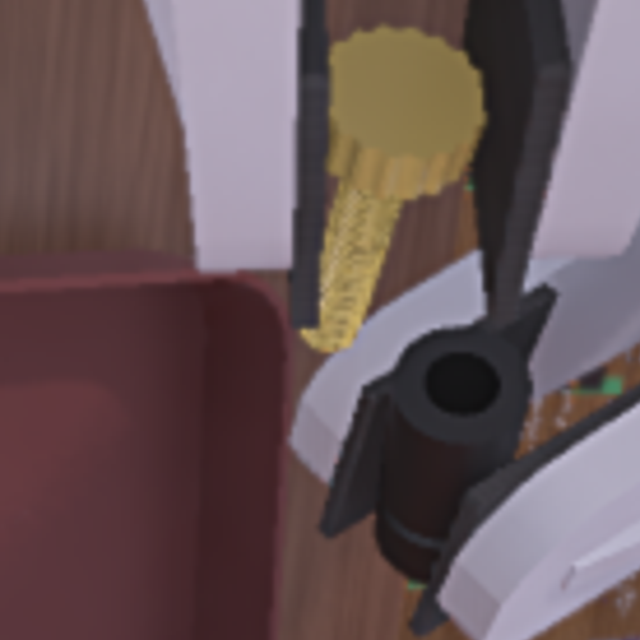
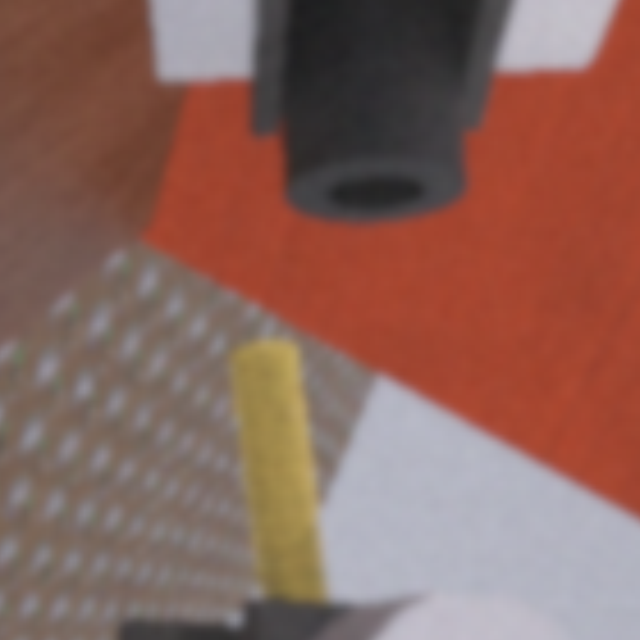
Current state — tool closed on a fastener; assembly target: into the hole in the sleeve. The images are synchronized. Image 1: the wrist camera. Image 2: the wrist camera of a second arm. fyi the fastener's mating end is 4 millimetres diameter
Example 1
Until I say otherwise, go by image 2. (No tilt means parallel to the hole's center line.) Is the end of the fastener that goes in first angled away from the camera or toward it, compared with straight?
away
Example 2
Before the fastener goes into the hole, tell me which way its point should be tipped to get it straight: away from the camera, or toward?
Toward
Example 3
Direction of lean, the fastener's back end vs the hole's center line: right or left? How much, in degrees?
5° right
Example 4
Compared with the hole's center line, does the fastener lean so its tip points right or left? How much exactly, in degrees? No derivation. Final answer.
5° left
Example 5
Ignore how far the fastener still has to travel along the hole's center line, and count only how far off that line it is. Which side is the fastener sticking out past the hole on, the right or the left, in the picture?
left
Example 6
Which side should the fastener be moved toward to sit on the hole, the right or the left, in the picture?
right
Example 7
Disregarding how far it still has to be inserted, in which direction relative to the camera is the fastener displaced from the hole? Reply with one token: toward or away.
away
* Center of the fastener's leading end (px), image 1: (328, 329)
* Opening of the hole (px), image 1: (462, 383)
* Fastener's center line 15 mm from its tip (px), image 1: (373, 184)
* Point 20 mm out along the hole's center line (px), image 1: (496, 202)
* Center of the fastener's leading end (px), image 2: (262, 352)
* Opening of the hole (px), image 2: (375, 193)
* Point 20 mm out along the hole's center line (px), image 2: (395, 562)
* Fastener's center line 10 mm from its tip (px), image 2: (284, 518)
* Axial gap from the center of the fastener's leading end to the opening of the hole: 0.7 cm
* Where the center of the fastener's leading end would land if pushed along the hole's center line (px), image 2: (259, 241)
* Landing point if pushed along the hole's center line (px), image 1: (325, 383)
